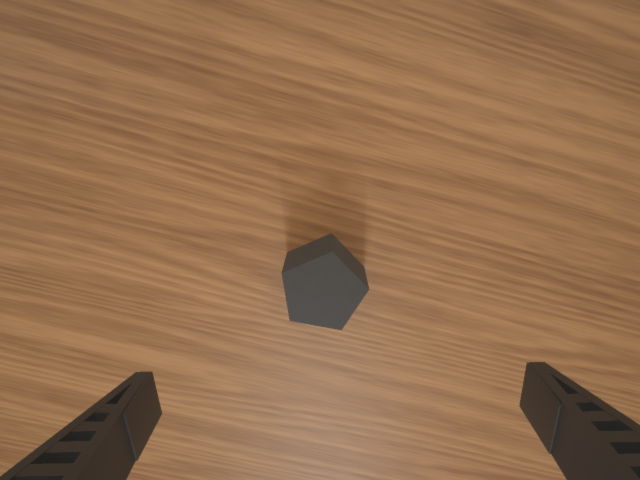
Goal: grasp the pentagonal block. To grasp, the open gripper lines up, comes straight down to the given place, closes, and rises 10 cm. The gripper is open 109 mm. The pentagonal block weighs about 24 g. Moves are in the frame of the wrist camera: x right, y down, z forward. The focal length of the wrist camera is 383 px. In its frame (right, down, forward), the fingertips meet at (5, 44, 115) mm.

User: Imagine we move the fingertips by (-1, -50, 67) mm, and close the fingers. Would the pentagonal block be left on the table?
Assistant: Yes

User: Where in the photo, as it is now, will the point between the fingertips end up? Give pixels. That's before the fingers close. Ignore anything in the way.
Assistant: (329, 228)

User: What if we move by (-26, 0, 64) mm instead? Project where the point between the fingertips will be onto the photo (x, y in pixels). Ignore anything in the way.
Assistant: (275, 335)

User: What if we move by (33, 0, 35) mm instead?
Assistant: (416, 353)

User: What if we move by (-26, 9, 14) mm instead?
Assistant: (256, 398)

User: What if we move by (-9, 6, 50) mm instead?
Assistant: (311, 357)
